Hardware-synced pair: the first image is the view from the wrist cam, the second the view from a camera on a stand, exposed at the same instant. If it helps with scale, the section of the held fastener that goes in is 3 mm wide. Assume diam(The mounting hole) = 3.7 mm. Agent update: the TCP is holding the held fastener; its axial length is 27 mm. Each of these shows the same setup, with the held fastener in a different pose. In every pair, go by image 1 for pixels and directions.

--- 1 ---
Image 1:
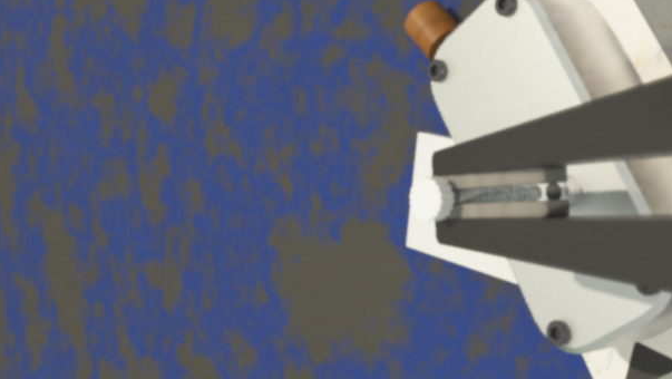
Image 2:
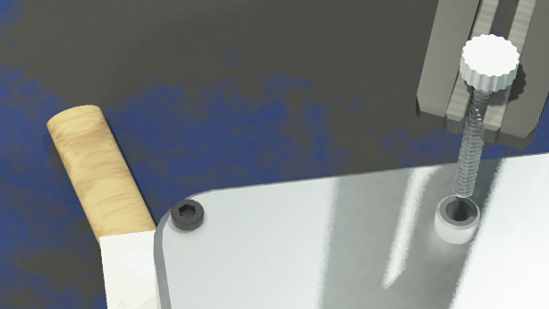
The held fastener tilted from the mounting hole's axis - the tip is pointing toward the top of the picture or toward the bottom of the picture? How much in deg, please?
0 deg
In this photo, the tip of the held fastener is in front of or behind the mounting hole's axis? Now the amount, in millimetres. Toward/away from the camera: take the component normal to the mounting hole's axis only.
0 mm
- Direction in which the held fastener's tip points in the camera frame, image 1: [0.80, -0.03, 0.60]

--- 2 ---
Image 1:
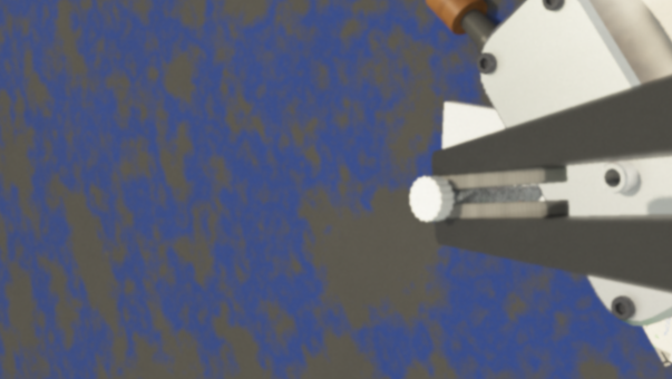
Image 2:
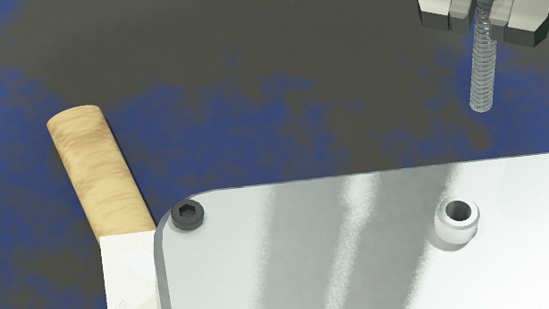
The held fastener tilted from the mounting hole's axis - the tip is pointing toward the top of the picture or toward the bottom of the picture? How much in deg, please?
5 deg down
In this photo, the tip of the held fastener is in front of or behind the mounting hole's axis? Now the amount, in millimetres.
0 mm
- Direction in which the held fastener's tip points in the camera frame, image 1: [0.80, -0.03, 0.60]
